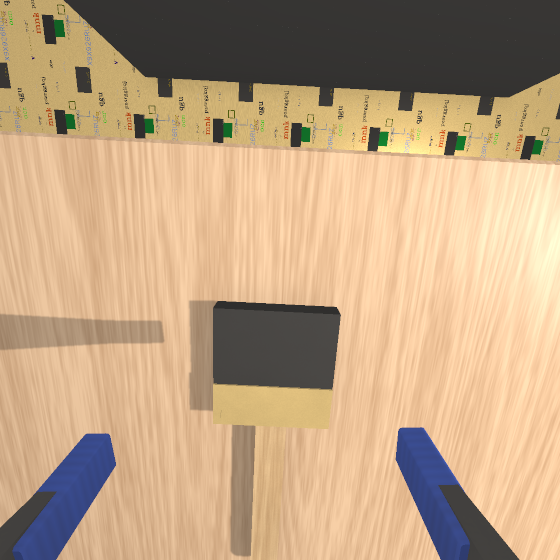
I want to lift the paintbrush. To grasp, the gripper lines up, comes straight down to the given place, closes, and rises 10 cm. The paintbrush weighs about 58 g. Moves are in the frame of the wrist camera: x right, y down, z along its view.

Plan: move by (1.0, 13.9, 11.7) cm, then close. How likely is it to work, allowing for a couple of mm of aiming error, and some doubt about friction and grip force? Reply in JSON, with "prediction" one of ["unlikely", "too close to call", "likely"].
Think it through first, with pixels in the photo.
Open fingertips: (222, 547) and (344, 545)
Their height above the table: 0.3 cm
Way in: clear.
The fingers overlap it by 0.9 cm from their tips.
Width at the pads: 1.7 cm
Once gripped, the pads press on it head-on.
Weight: about 58 g
Center of mass: (271, 415), 11.4 cm horizontally from the middle of where it's gripped
The pads can hold that.
Answer: {"prediction": "likely"}
